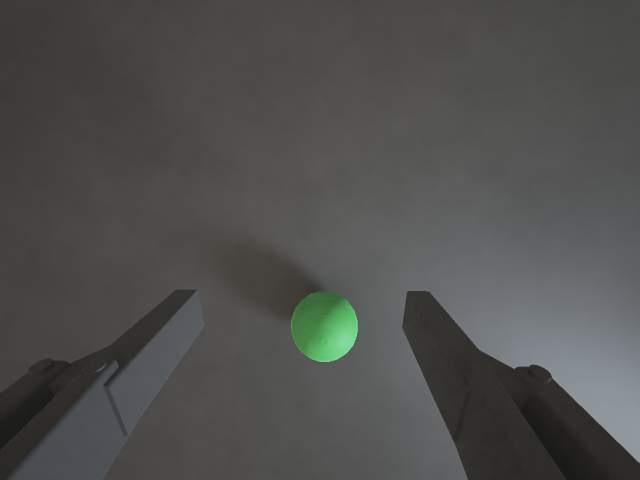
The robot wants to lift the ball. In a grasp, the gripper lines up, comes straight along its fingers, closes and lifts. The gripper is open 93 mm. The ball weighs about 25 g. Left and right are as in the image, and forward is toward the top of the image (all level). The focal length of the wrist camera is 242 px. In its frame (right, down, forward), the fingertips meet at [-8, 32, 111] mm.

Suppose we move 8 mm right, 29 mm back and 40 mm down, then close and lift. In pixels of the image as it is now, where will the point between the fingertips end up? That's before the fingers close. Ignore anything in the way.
[321, 330]

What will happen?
It's held firmly, and lifts cleanly.
